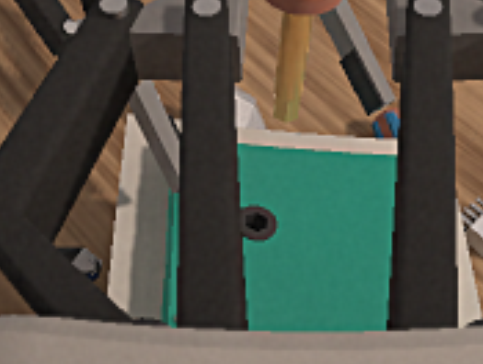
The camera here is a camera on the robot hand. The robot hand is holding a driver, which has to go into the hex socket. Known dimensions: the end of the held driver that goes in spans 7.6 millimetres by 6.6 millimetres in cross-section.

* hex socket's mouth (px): (256, 221)
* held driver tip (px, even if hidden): (285, 113)
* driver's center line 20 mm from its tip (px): (291, 65)
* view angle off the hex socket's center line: 35°
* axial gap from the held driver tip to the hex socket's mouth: 57.4 mm
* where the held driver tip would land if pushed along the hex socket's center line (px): (252, 226)
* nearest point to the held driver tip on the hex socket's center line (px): (289, 109)

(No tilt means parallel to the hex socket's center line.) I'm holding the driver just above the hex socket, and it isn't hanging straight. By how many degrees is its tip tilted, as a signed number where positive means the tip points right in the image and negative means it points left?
5°

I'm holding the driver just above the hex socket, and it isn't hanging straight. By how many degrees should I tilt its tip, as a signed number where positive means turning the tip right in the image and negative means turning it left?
-5°

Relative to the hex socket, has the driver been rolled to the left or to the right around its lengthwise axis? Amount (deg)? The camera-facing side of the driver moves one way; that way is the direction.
Hard to tell from this view: probably between 25° left and 10° right. I'd look again from closer, or from another side.

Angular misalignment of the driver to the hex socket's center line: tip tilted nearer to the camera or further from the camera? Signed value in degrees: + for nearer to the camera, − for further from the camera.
-3

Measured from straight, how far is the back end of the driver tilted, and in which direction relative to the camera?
3°, toward the camera
